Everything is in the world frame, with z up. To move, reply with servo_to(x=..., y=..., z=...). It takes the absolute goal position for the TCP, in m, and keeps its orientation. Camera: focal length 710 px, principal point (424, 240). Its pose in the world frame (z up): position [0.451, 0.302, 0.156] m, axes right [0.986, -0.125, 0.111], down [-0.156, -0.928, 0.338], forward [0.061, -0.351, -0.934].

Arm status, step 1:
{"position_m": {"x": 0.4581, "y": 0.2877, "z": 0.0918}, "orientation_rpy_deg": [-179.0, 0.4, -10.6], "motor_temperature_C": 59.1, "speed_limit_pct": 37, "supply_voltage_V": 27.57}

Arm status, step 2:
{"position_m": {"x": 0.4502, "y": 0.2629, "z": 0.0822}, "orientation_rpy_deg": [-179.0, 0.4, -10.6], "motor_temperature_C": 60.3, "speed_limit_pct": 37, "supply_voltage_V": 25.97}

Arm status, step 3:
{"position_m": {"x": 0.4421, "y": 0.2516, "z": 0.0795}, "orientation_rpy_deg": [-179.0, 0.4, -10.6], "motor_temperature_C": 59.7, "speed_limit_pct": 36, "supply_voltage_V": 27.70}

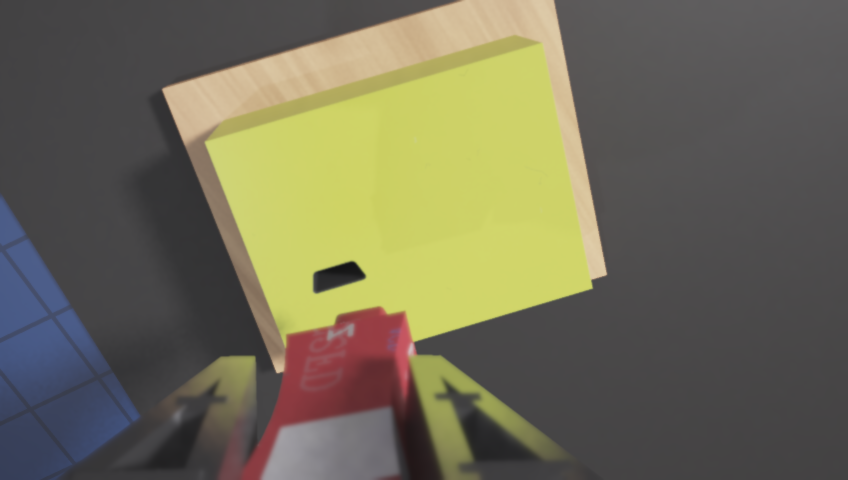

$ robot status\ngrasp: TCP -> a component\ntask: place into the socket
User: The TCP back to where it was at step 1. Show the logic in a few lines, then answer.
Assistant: Now at {"x": 0.4421, "y": 0.2516, "z": 0.0795}
Move by {"x": 0.0160, "y": 0.0361, "z": 0.0123}
x: 0.4421 + 0.0160 = 0.4581
y: 0.2516 + 0.0361 = 0.2877
z: 0.0795 + 0.0123 = 0.0918
So: servo_to(x=0.4581, y=0.2877, z=0.0918)
